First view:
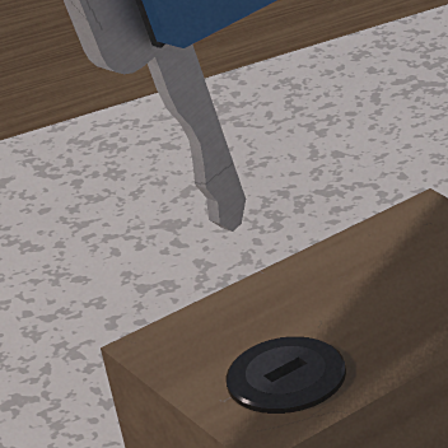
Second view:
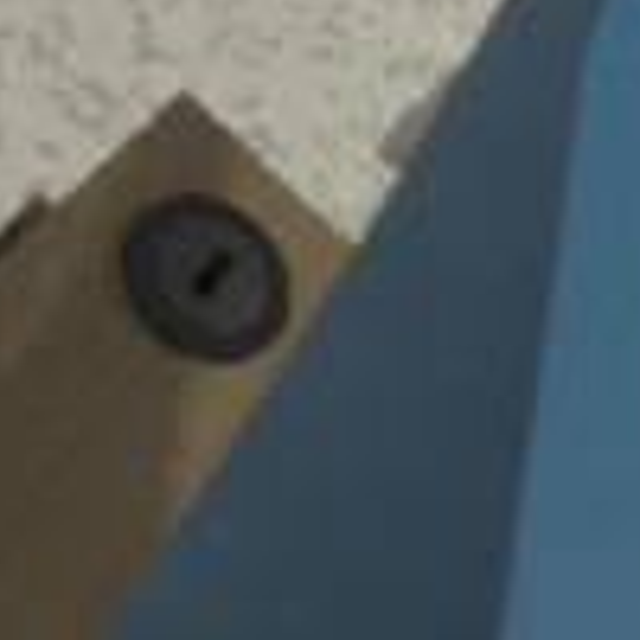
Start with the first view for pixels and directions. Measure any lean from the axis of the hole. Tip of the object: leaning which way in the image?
Right
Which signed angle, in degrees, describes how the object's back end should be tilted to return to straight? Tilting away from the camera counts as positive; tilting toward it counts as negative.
+7°
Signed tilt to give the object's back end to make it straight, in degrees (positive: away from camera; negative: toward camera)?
+7°
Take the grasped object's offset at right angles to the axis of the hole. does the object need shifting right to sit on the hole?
yes
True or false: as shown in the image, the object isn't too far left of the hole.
False
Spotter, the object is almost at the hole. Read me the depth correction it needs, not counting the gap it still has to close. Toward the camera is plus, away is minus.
-0.7 mm
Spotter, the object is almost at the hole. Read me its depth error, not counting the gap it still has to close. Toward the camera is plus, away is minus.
+0.7 mm
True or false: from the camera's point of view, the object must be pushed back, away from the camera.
True
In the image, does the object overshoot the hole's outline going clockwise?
No.
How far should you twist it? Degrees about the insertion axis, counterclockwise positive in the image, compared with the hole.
-14
